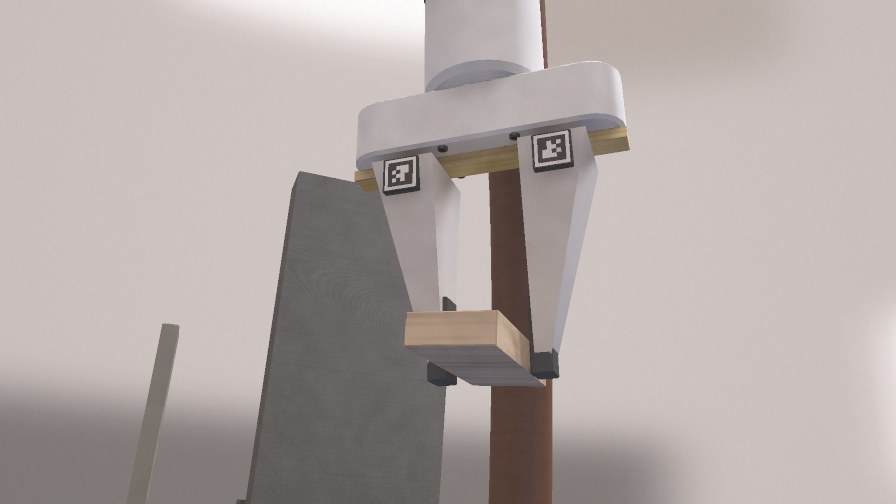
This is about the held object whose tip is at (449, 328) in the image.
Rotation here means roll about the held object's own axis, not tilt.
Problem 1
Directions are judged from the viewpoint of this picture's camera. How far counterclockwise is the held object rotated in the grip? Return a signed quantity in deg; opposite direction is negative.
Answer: -4.2
